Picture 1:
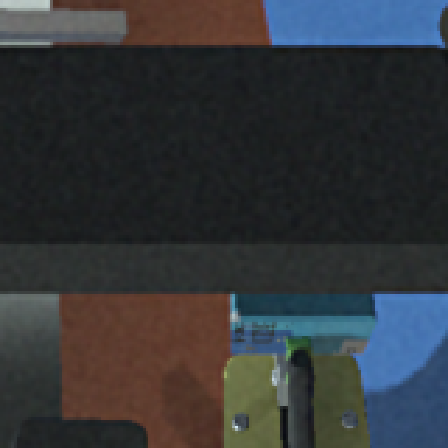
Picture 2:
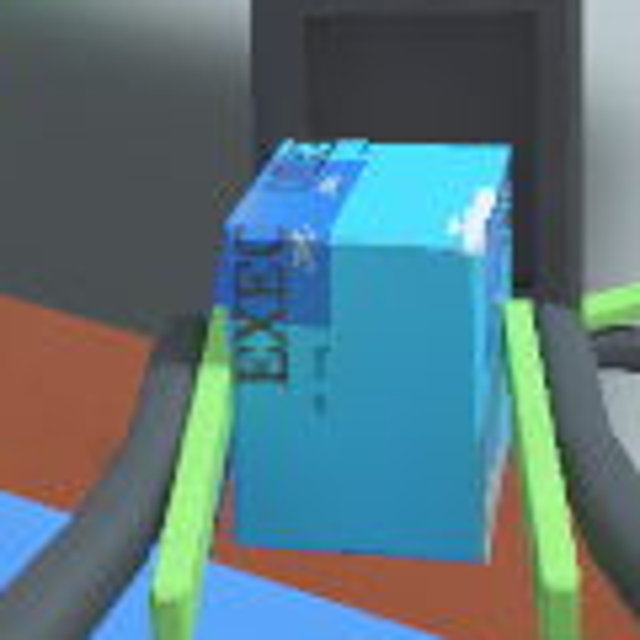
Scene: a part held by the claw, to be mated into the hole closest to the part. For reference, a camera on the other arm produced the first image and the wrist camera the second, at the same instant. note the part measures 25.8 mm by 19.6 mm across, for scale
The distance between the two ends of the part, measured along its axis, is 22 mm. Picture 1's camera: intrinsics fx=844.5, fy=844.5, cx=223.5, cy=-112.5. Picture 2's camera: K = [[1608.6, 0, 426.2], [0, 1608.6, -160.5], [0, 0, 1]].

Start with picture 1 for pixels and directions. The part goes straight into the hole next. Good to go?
Not yet. Tilt the part's rear end 9° closer to the camera, pivoting on its leading end. Shift the part 2.4 mm left and 2.7 mm closer to the camera. Then slide it straight in.
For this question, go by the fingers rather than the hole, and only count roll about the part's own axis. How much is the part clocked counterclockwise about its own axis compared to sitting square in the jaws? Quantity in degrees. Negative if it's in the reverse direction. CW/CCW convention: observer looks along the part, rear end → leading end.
0
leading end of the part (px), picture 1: [301, 263]
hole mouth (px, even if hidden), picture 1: [294, 193]
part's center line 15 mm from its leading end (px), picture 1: [295, 290]
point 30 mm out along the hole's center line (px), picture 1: [286, 285]
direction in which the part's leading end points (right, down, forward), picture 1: [0.00, -0.68, -0.73]
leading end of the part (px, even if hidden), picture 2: [400, 282]
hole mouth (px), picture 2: [420, 154]
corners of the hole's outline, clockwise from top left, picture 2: [302, 15], [535, 11], [536, 290], [308, 295]
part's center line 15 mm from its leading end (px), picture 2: [370, 356]
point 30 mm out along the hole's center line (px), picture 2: [426, 266]
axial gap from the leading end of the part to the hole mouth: 26.6 mm
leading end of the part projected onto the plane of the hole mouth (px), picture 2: [399, 180]
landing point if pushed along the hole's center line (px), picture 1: [310, 180]
